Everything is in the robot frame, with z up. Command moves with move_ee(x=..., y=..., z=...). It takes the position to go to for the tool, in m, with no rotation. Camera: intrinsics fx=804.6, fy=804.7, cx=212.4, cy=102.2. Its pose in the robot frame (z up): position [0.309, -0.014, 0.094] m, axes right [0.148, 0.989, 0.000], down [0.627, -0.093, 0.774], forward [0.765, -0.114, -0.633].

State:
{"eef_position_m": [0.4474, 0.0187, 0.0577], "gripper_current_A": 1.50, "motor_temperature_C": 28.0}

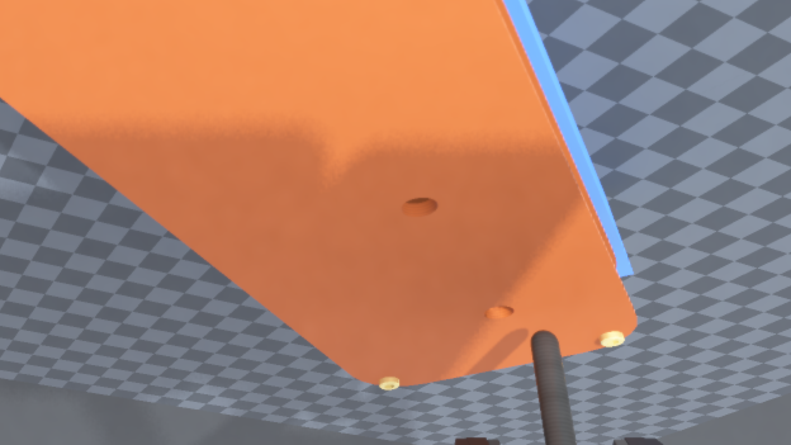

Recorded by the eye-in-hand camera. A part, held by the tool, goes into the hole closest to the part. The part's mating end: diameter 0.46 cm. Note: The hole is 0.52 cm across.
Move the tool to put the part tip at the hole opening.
move_ee(x=0.4459, y=0.0119, z=0.0544)

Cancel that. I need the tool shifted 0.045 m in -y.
move_ee(x=0.4474, y=-0.0263, z=0.0577)
